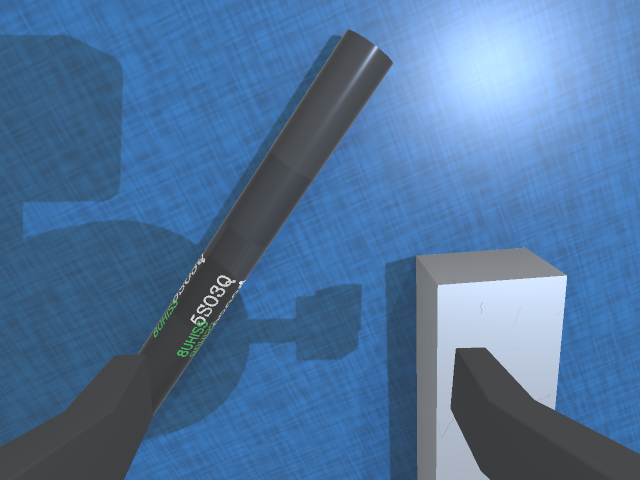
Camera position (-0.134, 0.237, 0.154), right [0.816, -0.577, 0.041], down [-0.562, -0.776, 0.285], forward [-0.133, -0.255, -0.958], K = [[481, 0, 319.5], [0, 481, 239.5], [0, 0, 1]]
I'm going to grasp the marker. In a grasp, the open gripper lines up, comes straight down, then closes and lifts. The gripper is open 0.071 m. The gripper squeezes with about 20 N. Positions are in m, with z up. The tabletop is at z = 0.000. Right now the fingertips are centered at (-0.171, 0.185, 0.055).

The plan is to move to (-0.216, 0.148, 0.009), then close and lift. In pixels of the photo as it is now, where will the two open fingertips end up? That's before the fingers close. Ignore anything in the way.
(159, 449) and (357, 443)

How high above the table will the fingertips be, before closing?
0.009 m

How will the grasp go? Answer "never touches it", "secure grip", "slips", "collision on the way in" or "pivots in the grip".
never touches it

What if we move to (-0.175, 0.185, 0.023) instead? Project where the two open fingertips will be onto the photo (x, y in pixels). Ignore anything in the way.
(170, 330) and (407, 326)

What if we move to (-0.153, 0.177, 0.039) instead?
(239, 335) and (504, 330)
